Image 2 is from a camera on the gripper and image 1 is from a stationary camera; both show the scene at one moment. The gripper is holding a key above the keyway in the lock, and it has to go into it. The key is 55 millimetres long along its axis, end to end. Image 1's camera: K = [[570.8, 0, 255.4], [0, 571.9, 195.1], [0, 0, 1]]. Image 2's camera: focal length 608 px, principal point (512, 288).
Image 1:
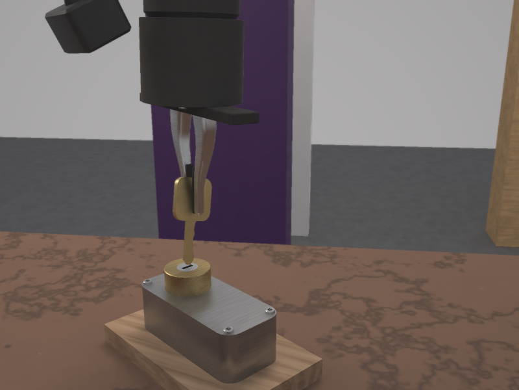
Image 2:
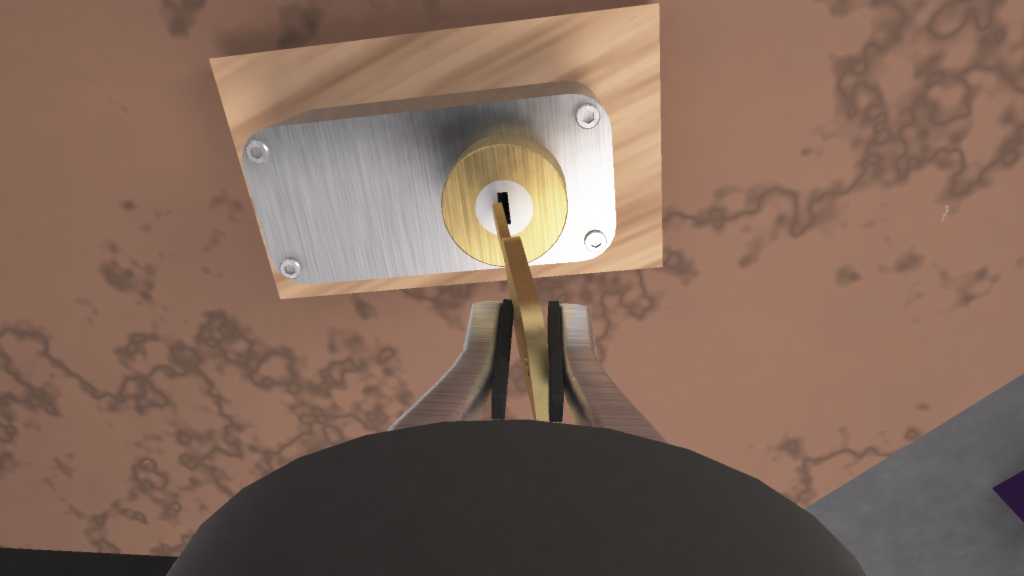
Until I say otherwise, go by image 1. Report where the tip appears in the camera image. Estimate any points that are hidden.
(188, 264)

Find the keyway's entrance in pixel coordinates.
(187, 266)

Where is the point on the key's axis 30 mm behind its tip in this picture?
(191, 217)

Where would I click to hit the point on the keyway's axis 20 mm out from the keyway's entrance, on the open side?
(186, 237)

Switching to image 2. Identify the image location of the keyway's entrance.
(504, 208)

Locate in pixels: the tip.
(497, 210)

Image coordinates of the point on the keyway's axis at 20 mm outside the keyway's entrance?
(498, 237)

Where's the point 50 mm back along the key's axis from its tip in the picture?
(536, 363)

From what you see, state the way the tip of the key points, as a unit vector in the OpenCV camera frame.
[-0.15, -0.61, 0.78]

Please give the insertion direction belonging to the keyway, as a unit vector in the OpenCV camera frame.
[0.05, -0.41, 0.91]

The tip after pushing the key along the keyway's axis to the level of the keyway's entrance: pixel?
(497, 207)

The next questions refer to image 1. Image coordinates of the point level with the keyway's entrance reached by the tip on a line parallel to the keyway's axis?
(188, 267)

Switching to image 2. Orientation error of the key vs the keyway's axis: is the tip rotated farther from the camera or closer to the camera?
closer

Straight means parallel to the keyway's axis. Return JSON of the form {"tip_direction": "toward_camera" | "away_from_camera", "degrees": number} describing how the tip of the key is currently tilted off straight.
{"tip_direction": "toward_camera", "degrees": 11}

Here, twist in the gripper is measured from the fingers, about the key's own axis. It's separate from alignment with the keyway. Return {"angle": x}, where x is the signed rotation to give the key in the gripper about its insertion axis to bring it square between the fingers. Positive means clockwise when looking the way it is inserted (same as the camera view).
{"angle": 7}

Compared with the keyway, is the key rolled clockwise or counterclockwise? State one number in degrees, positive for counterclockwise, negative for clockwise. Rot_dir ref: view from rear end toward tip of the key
0

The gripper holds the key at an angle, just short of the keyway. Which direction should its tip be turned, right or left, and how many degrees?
Right, 14 degrees

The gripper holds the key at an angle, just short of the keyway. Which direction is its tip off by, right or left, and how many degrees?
Left, 14 degrees
